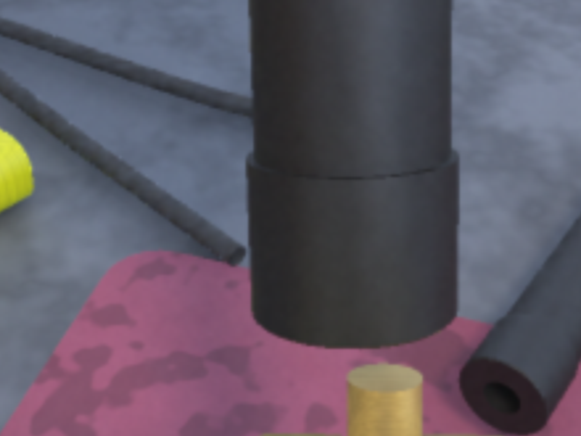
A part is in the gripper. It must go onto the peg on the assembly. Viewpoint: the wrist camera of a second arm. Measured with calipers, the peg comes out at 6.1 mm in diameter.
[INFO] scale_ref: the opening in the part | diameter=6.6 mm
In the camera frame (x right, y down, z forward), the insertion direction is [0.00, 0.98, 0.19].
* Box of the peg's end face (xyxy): [347, 363, 422, 392]
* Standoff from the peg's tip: 0.0059 m
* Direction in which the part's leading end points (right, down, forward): [0.02, 0.97, 0.23]

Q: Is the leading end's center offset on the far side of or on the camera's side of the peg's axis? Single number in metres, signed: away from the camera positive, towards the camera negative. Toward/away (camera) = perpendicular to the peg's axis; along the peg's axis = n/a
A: -0.0011

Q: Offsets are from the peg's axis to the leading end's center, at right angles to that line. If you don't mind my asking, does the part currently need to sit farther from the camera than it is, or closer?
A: farther
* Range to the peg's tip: 8.4 cm
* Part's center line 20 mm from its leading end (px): [350, 55]
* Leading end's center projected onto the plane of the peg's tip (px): [353, 382]
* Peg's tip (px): [384, 377]
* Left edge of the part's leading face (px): [252, 311]

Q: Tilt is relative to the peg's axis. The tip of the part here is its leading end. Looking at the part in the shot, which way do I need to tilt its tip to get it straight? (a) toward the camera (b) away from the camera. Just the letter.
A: a

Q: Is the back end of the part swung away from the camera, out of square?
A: No
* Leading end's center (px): [354, 311]
